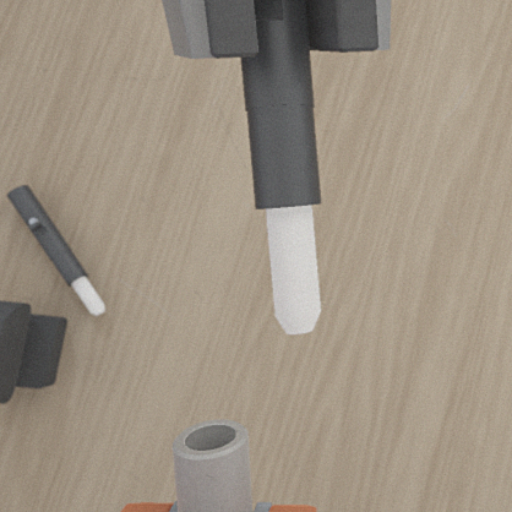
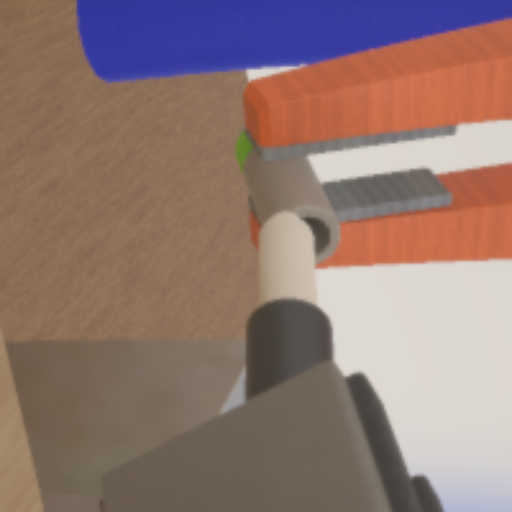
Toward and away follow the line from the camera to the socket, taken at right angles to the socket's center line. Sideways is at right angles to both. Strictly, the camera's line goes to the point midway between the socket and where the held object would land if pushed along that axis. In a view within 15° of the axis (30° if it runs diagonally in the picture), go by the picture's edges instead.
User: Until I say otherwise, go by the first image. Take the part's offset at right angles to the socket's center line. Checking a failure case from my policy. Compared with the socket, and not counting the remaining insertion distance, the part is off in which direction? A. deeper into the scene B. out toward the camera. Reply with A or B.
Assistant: A

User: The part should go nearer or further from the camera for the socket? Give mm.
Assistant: Nearer, 2 mm.

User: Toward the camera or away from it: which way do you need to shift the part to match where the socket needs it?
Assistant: Toward

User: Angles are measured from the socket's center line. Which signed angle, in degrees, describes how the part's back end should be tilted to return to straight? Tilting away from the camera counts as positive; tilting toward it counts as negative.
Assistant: -12°

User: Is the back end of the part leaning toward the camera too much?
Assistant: No

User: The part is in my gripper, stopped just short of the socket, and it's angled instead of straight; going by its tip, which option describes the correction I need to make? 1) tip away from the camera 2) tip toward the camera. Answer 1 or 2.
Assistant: 1

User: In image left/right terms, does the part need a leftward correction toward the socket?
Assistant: Yes

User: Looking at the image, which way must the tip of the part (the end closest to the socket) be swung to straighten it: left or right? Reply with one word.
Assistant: left

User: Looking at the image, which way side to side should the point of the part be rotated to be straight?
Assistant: Left
